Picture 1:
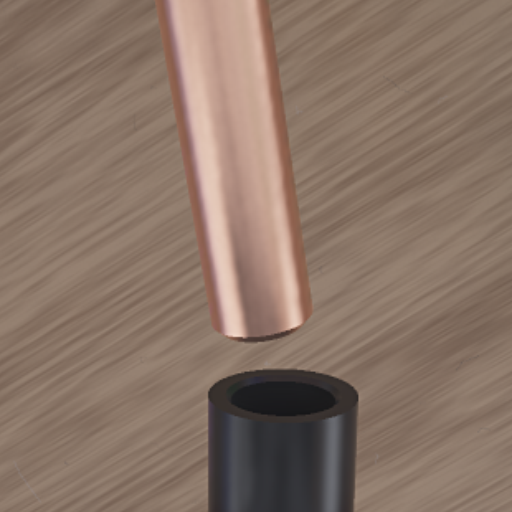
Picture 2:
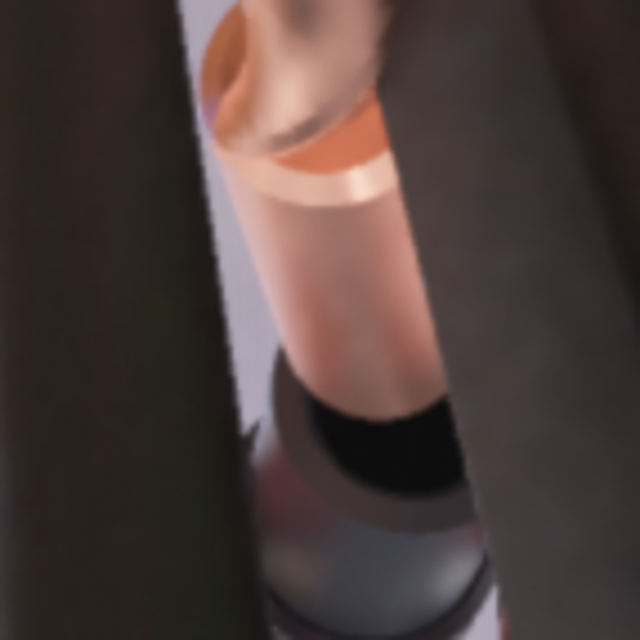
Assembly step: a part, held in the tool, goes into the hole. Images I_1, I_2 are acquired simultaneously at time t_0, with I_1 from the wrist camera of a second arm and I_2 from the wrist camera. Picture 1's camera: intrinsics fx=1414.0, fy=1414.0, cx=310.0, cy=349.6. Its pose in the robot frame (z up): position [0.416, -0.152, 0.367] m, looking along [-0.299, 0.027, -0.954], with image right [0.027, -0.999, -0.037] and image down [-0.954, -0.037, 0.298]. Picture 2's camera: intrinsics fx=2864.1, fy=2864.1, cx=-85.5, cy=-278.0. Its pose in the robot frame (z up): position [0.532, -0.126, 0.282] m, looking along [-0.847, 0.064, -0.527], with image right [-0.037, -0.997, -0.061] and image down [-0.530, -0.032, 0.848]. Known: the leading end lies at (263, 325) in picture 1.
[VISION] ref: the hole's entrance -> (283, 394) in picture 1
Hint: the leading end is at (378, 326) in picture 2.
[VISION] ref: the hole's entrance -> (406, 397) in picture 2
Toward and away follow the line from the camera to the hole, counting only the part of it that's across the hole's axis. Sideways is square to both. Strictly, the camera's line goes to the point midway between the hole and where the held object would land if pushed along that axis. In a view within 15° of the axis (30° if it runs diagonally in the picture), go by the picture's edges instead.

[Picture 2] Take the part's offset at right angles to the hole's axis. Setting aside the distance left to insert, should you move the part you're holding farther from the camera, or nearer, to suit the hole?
Nearer
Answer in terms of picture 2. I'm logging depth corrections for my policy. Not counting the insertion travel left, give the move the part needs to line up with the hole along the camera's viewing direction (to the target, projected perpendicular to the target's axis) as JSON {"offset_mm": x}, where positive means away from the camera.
{"offset_mm": -1.0}
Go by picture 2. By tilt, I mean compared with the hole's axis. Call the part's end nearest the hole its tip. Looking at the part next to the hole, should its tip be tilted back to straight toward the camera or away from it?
Its tip should be tilted back toward the camera.
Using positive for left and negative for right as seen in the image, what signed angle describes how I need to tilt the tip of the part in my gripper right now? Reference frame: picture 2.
7°
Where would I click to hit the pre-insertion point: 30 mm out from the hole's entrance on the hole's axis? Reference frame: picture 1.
(289, 113)
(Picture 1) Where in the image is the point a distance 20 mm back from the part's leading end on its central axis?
(234, 143)
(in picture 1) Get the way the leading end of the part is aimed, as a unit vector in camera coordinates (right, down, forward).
[0.13, 0.91, 0.40]
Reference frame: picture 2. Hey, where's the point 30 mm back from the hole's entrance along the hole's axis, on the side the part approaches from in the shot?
(472, 218)
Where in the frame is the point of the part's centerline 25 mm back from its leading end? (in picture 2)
(350, 207)
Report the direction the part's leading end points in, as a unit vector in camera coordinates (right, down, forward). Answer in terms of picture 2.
[0.20, 0.42, 0.88]
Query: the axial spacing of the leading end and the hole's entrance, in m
0.0071
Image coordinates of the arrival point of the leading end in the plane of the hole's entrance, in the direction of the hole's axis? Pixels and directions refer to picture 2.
(366, 364)
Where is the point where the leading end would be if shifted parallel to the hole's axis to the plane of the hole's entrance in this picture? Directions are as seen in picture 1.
(262, 387)
